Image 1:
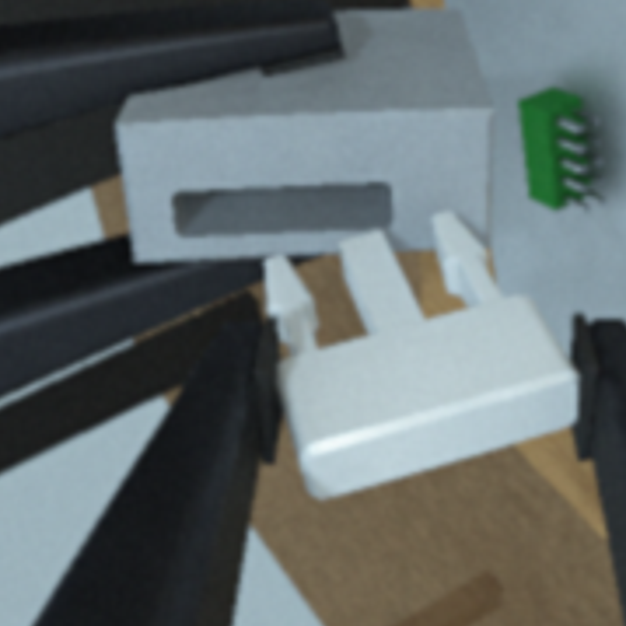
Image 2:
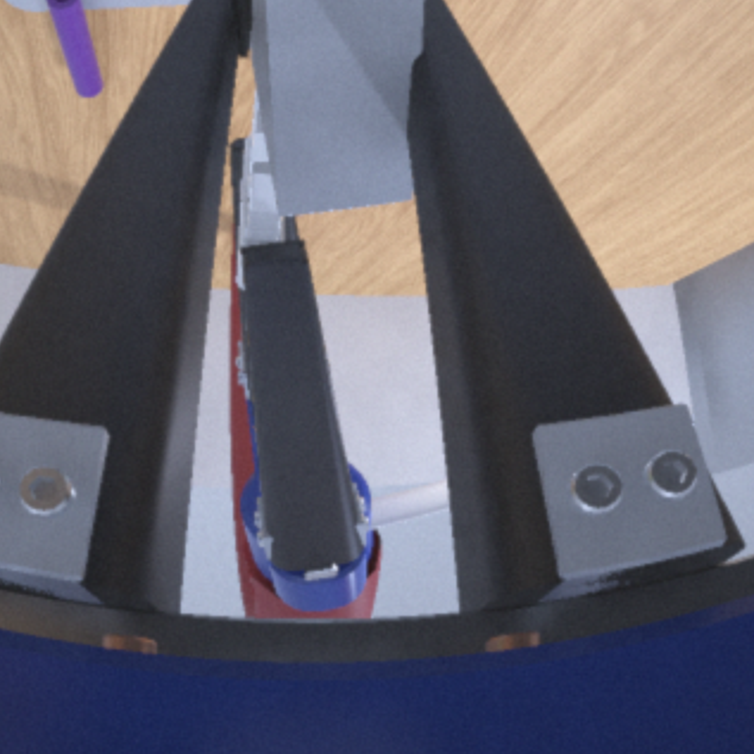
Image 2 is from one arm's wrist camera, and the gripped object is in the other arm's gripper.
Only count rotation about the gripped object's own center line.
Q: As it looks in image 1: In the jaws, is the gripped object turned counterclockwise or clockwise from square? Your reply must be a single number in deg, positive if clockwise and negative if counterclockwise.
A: -6
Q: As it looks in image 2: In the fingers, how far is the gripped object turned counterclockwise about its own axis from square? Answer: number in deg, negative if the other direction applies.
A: -6
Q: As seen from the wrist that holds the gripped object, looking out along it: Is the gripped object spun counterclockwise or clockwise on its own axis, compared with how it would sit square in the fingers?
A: counterclockwise
